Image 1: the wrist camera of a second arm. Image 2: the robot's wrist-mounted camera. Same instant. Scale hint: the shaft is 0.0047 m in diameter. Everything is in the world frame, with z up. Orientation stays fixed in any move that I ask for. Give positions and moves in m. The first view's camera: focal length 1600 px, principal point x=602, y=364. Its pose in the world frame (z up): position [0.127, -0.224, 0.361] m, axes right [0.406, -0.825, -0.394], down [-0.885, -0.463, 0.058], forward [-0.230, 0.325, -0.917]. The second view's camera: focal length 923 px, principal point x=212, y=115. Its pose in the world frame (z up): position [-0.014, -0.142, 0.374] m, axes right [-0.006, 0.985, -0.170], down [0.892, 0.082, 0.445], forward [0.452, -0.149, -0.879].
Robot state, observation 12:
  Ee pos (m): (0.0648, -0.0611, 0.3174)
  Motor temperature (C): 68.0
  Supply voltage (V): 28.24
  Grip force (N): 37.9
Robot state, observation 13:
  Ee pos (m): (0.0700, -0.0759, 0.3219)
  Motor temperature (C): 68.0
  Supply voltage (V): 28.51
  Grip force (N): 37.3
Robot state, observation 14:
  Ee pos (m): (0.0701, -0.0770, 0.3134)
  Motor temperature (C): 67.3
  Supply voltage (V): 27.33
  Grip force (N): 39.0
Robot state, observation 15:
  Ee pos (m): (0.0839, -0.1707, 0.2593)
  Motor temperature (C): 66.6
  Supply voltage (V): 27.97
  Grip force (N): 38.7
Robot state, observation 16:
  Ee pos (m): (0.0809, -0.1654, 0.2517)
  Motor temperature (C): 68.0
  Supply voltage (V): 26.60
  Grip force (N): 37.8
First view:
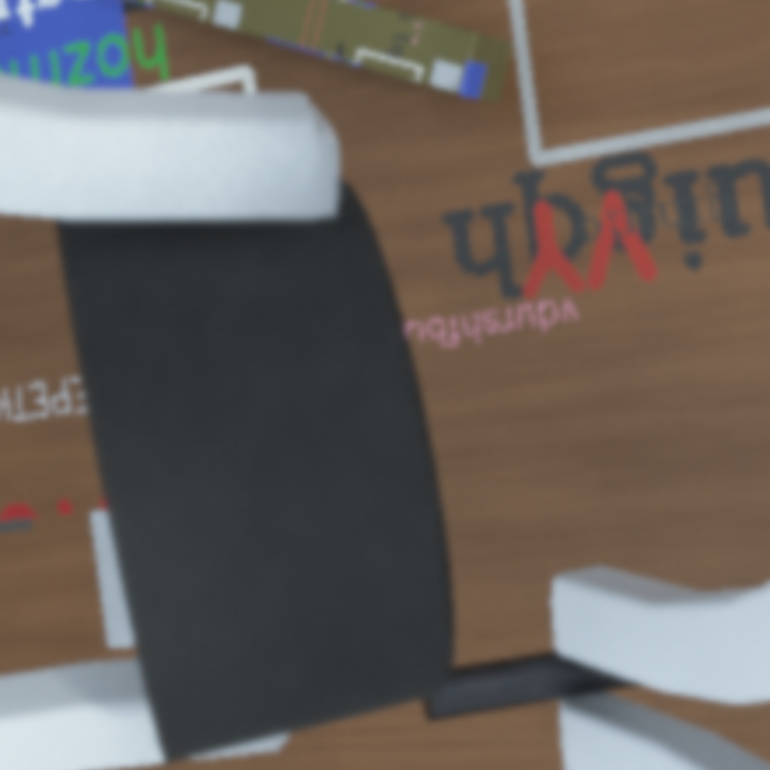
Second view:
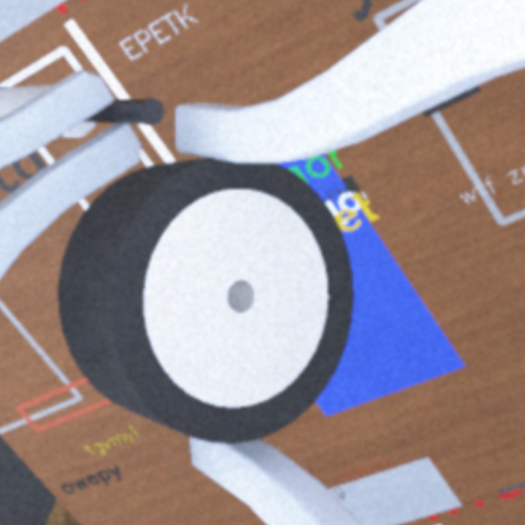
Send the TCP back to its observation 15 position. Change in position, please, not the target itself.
(0.0030, -0.0053, 0.0076)
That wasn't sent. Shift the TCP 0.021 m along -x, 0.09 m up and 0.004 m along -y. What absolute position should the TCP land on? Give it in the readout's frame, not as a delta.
(0.0599, -0.1694, 0.3417)
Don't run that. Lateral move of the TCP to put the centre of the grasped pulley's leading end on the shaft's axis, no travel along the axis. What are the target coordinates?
(0.0534, -0.1695, 0.2398)
